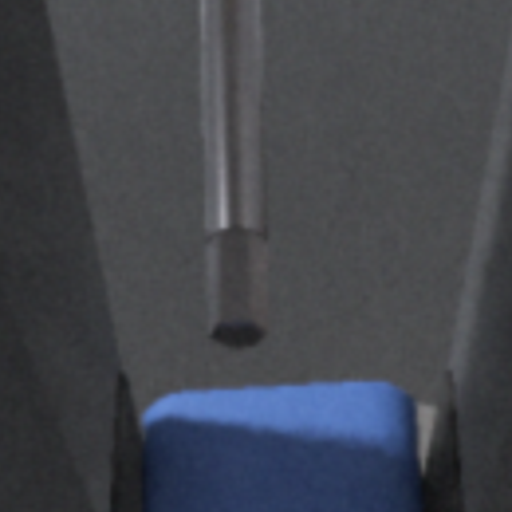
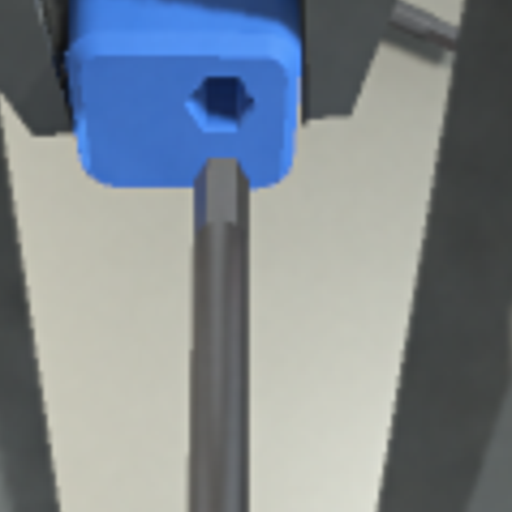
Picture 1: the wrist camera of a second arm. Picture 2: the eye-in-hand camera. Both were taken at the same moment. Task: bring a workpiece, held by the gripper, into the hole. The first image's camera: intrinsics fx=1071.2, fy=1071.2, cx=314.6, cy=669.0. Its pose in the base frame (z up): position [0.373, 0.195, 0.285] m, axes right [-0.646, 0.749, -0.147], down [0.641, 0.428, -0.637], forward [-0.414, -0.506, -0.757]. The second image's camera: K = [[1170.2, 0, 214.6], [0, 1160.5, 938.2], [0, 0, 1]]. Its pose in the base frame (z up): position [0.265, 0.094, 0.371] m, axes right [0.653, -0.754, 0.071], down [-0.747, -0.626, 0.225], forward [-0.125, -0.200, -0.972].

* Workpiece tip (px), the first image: (239, 337)
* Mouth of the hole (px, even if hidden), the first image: (241, 422)
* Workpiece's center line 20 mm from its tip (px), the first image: (234, 152)
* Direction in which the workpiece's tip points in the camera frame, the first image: [0.03, 0.99, -0.14]
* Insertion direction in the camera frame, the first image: [0.02, 0.96, -0.28]
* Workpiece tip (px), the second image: (221, 178)
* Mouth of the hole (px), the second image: (220, 105)
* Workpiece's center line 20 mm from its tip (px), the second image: (220, 317)
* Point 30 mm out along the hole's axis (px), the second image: (218, 340)
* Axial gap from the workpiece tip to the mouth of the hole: 9 mm
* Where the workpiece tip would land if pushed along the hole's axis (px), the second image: (222, 106)
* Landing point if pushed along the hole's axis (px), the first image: (239, 422)

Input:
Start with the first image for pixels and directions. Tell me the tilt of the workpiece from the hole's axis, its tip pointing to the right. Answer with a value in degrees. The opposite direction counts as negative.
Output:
1

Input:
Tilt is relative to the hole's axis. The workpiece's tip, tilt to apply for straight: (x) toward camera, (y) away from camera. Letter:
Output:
x
